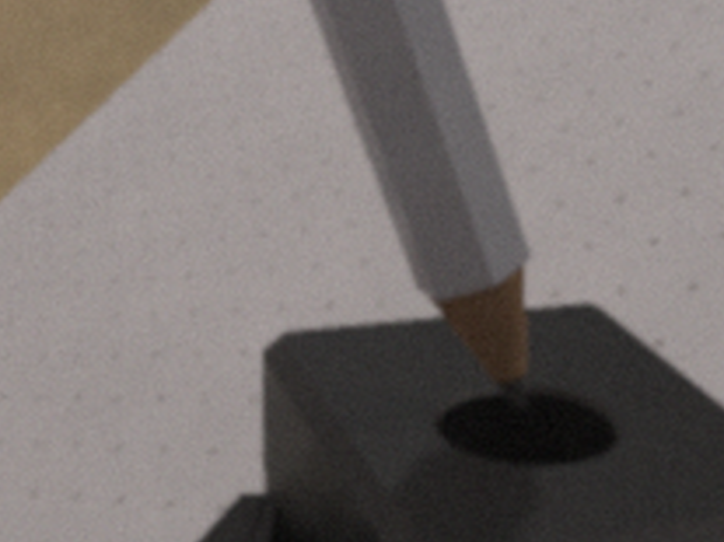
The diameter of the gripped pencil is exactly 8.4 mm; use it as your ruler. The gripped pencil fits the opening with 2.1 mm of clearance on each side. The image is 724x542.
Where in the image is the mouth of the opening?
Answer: (527, 423)
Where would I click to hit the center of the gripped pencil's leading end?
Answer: (521, 406)
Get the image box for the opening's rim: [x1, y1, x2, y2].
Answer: [438, 387, 617, 463]
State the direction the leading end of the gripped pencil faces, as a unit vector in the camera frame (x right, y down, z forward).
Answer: [0.33, 0.87, 0.37]
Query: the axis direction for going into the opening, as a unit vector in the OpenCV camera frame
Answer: [-0.04, 0.90, 0.42]
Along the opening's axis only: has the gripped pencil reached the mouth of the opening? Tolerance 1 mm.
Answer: Yes
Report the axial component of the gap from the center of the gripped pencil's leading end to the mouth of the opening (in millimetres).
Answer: 0.3 mm
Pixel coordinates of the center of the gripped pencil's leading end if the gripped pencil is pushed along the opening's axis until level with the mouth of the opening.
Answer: (521, 410)
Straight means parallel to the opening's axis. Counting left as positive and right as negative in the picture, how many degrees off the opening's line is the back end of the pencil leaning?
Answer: 22°
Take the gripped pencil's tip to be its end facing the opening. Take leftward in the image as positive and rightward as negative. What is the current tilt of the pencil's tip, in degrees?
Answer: -22°
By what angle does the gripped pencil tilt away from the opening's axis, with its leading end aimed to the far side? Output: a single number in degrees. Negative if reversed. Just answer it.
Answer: 0
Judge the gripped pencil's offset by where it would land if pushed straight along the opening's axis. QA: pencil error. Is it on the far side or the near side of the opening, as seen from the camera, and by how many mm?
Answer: Far side, 2.2 mm
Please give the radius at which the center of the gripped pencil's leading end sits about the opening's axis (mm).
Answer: 2.2 mm
